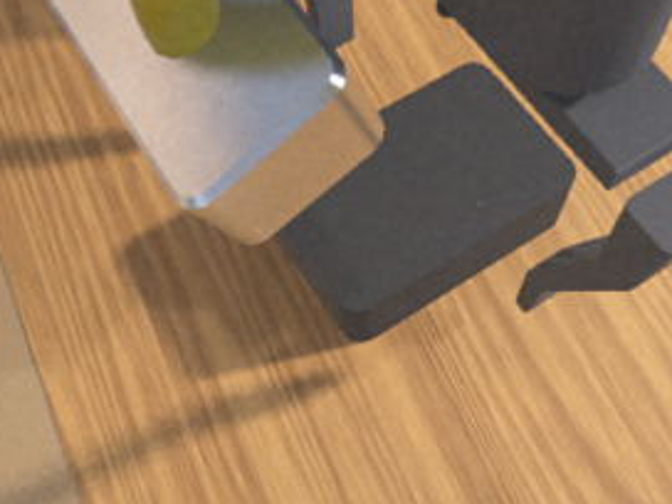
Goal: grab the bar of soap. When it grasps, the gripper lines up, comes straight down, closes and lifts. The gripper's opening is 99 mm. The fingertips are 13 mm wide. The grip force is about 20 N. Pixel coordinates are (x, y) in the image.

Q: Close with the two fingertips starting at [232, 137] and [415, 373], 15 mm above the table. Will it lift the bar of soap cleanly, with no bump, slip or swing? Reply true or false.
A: true
